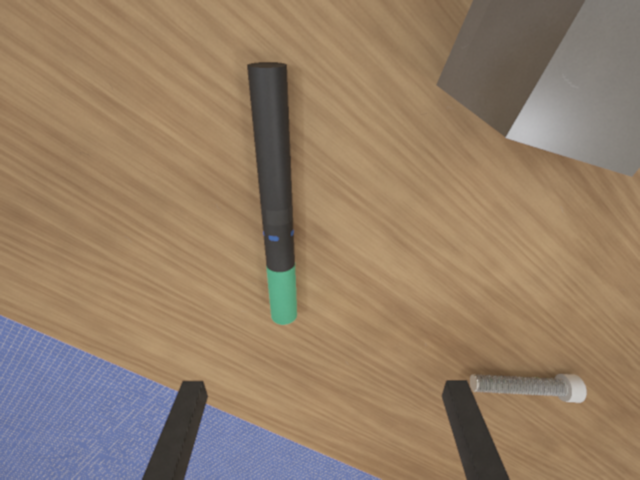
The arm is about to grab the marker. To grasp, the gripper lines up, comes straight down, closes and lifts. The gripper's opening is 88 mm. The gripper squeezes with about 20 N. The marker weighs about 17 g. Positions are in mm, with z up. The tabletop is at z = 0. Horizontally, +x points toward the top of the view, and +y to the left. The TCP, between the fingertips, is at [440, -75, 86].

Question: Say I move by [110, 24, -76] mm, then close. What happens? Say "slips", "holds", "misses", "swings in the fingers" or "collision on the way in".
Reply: misses

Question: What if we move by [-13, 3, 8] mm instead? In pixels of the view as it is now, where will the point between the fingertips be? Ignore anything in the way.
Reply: [315, 430]

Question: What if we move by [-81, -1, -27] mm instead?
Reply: [324, 432]
